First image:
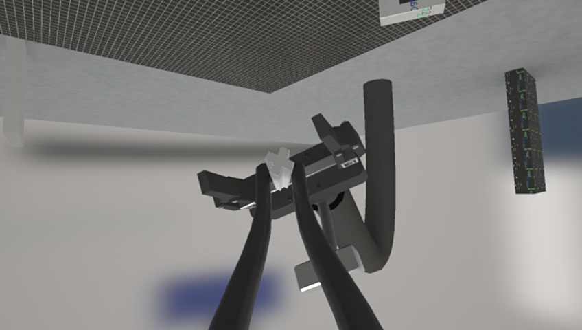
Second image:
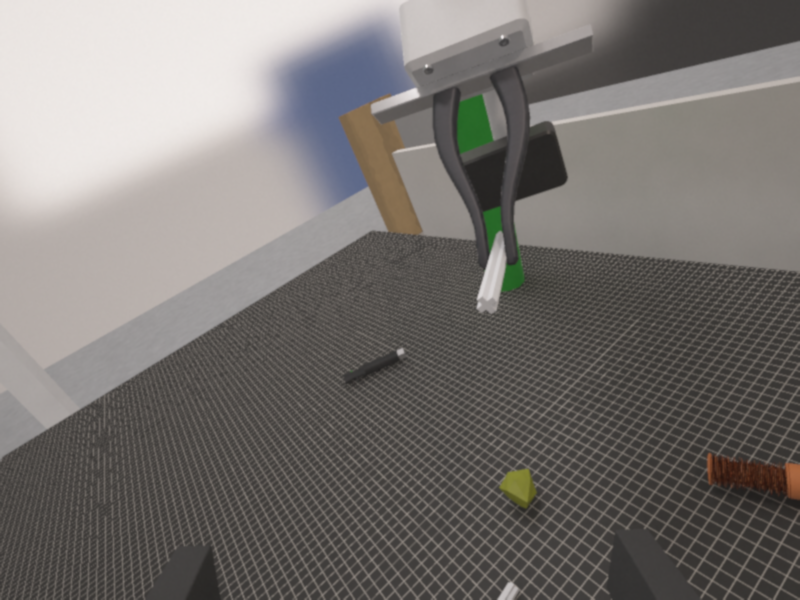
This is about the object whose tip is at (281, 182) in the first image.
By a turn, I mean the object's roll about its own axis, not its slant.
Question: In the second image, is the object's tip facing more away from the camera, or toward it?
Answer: toward
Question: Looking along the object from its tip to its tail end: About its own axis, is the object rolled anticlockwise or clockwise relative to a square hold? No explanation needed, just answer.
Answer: anticlockwise
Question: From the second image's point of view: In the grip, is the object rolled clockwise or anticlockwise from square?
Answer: anticlockwise
